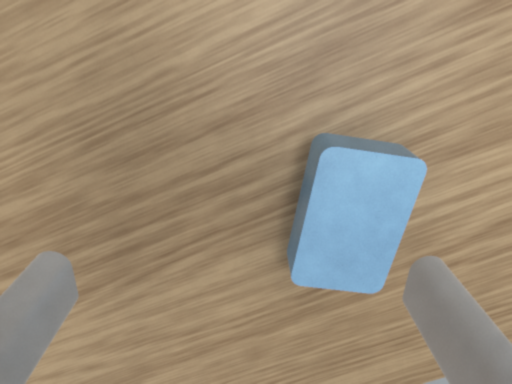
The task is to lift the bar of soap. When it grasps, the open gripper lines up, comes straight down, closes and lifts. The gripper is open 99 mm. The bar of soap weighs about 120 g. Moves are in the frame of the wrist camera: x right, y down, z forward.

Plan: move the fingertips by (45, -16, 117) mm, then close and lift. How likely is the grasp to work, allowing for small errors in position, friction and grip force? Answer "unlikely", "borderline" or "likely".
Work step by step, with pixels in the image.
Open fingertips: (243, 206) and (399, 209)
Their height above the table: 8 mm
Way in: clear.
The fingers overlap it by 19 mm from their tips.
Width at the pads: 60 mm
Once gripped, the pads press on it head-on.
Weight: about 120 g
Center of mass: (348, 216), 3 mm horizontally from the middle of where it's gripped
The pads can hold that.
Answer: likely
